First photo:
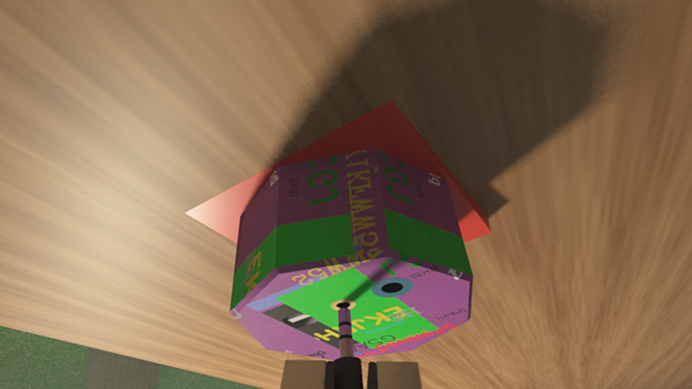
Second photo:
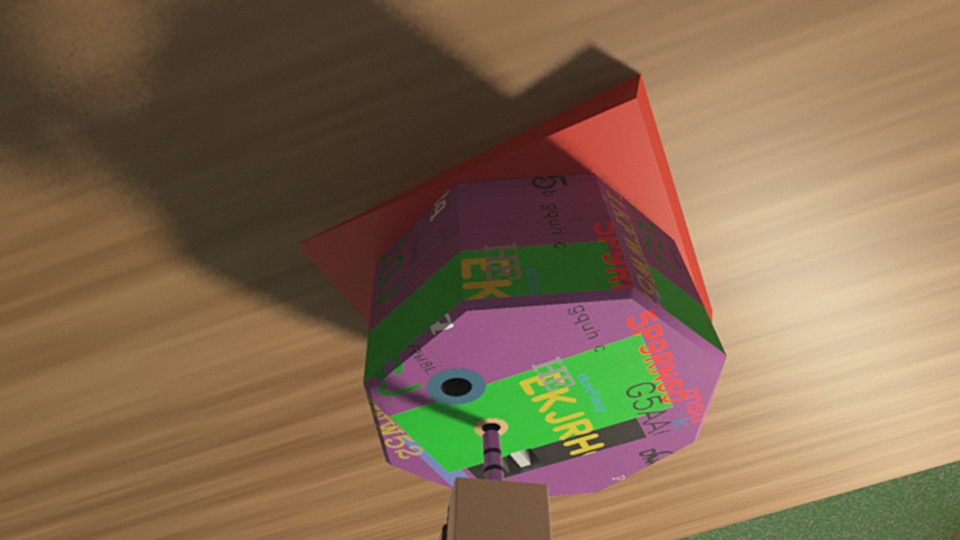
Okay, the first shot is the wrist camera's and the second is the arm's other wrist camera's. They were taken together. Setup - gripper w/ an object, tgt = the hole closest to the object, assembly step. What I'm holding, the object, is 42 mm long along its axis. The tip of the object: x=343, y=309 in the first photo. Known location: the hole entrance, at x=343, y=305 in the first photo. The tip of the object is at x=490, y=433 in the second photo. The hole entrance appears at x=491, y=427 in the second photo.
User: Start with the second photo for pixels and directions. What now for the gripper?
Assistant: It's lined up and straight, so guide it straight in.
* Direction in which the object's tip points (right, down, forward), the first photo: [-0.06, -0.77, 0.63]
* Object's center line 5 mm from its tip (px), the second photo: x=492, y=456
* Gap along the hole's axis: 1 mm
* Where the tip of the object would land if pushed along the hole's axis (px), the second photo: x=490, y=427
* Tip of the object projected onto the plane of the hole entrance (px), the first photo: x=343, y=304

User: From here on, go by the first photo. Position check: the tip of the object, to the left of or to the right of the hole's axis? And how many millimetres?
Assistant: 0 mm
